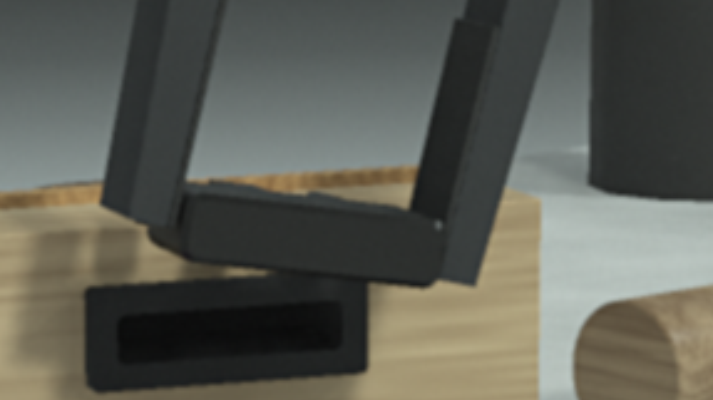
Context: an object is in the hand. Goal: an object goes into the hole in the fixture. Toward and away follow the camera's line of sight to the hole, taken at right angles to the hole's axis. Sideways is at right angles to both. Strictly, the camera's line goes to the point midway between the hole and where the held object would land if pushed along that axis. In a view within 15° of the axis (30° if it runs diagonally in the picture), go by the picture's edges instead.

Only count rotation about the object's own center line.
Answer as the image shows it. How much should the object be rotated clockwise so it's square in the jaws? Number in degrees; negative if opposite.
4.4

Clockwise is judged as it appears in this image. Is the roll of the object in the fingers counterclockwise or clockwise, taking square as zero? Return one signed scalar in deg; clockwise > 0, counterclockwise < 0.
-4.4

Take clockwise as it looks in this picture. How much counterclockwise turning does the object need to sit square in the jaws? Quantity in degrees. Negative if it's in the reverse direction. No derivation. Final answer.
-4.4

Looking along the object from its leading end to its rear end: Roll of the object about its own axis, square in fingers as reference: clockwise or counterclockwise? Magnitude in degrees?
Clockwise, 4.4 degrees
